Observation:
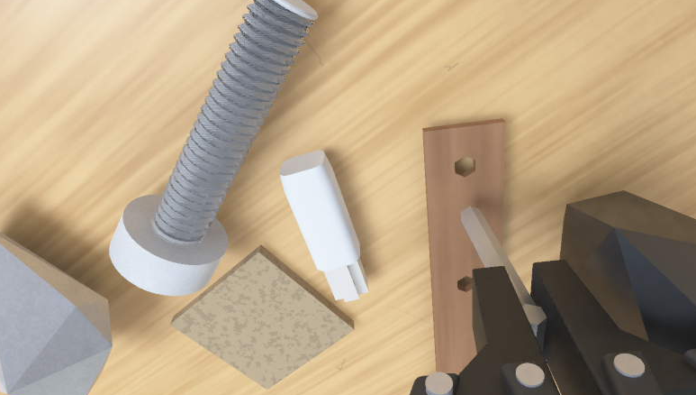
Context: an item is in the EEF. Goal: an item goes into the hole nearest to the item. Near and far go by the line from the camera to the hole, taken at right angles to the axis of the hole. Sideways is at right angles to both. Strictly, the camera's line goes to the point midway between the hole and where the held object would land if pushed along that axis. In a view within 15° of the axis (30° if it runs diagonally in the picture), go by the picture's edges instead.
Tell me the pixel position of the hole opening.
(465, 166)

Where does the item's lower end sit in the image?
(469, 214)

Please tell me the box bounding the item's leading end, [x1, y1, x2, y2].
[460, 205, 478, 222]

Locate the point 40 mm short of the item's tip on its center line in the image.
(523, 311)

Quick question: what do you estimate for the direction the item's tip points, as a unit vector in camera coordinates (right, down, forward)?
[-0.12, -0.52, 0.84]

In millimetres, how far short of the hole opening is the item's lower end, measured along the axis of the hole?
8 mm

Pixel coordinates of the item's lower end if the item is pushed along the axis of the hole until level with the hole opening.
(463, 200)

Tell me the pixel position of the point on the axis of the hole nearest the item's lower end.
(471, 179)

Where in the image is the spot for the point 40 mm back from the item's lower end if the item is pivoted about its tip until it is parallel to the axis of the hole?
(511, 305)

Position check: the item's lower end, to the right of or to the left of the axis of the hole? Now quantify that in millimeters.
left, 5 mm

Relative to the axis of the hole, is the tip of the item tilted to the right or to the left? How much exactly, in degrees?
left, 3°

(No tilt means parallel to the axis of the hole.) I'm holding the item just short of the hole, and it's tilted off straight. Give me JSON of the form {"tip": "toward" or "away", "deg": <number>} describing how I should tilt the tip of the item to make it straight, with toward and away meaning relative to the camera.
{"tip": "away", "deg": 4}

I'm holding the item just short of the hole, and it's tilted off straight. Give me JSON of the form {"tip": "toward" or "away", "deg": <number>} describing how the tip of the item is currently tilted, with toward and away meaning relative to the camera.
{"tip": "toward", "deg": 4}

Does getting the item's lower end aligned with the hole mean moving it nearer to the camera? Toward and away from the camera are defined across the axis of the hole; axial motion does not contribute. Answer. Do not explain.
yes

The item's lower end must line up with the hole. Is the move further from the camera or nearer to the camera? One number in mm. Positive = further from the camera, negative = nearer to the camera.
-10
